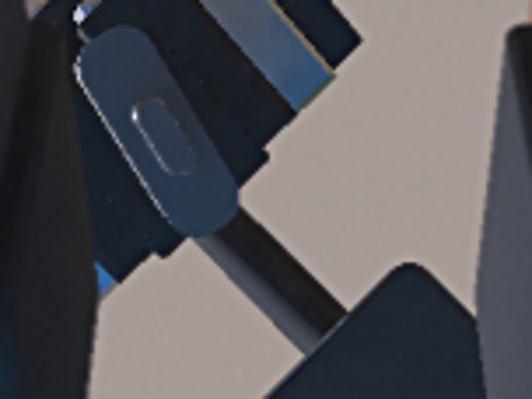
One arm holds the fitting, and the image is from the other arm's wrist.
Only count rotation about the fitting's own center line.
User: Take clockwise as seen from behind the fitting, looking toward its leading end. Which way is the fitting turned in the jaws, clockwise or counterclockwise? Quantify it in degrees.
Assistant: counterclockwise, 11 degrees

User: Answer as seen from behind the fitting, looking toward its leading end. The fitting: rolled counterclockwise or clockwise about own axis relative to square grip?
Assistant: counterclockwise

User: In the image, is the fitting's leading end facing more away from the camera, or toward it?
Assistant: toward
